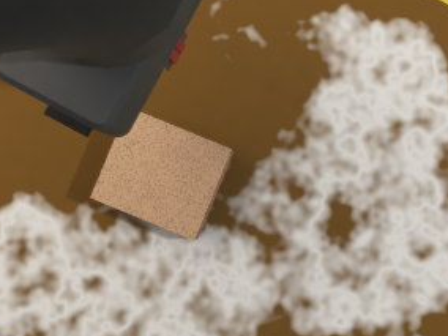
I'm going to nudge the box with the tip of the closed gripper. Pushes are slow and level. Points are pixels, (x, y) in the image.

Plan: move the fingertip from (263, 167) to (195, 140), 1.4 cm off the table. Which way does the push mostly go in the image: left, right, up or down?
left

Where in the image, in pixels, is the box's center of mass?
(164, 174)

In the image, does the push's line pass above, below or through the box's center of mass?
Above it

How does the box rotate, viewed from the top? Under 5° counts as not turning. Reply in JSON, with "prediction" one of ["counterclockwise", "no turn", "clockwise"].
{"prediction": "counterclockwise"}
